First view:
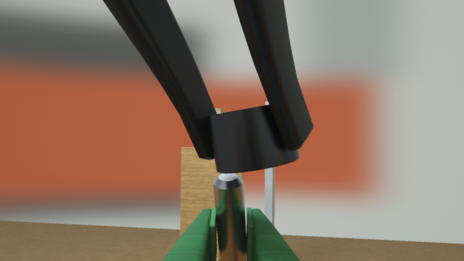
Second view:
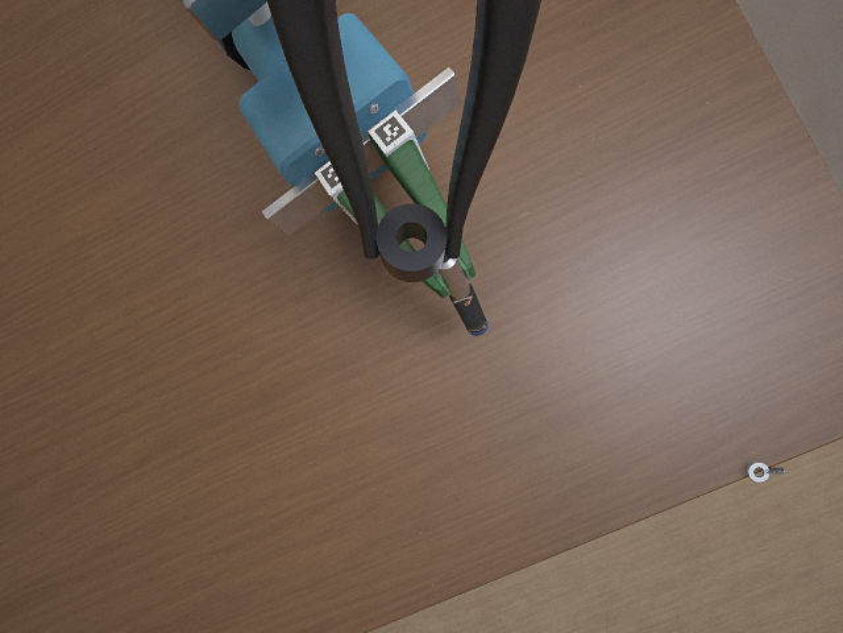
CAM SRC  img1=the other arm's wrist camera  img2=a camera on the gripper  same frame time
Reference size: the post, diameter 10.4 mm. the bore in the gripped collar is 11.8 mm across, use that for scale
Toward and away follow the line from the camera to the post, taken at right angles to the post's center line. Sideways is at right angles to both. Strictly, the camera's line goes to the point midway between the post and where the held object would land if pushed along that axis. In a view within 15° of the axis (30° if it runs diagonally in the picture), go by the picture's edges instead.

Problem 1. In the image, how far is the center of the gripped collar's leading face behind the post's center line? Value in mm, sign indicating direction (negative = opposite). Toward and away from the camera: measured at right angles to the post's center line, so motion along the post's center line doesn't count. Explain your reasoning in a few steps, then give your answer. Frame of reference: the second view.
The second view: leading end at (412, 251), post at (444, 256)
The first view: leading end at (258, 164), post at (227, 176)
Let g be the gap along the axis, d the offset away from the second view's camera, and s the offset to the right in the second view
s ≈ -10.8 mm
In the second view it looks 7.6 mm out along the axis: 0.54 g + 0.84 d + 0.05 s = 7.6
In the first view it looks 3.2 mm out along the axis: 0.88 g - 0.46 d + 0.08 s = 3.2
Solving: g = 7.2 mm, d = 5.0 mm
So: 5.0
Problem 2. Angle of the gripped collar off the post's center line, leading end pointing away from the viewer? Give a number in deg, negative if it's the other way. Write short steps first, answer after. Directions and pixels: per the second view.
Leading end at (412, 251)
10 mm back along its center line: (412, 243)
If it were straight, that would be at (404, 239)
The difference has a component of 6.5 px toward the viewer
At about 2.05 px/mm, that's 6.5 / 2.05 = 3.2 mm
Its tail end leans asin(3.2 / 10) = 19° that way, so its leading end points away from the viewer
So: 19
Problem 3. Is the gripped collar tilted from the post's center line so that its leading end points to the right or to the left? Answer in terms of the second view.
left
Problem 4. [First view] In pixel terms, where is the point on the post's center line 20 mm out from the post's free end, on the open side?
(224, 121)
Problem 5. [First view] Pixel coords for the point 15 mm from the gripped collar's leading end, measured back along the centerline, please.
(249, 118)
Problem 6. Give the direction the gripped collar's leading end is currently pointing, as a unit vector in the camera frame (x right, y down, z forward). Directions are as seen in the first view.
[0.18, 0.98, 0.02]
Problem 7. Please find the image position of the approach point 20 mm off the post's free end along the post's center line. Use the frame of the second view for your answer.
(431, 231)
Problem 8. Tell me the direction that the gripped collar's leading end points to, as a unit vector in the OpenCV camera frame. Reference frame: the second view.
[0.00, 0.16, 0.99]
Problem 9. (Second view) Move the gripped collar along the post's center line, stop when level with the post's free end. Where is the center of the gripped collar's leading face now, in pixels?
(417, 259)
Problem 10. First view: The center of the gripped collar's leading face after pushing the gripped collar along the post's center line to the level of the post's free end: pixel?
(258, 184)
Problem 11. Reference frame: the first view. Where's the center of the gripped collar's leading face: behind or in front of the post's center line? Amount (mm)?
in front, 6.3 mm
